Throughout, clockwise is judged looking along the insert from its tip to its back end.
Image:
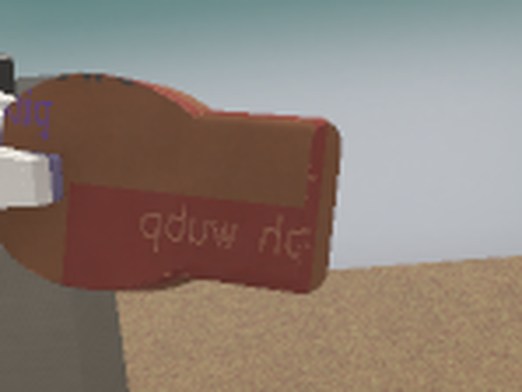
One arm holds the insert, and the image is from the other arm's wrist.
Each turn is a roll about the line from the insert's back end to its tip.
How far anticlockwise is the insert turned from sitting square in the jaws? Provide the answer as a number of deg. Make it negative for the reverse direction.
-13.7
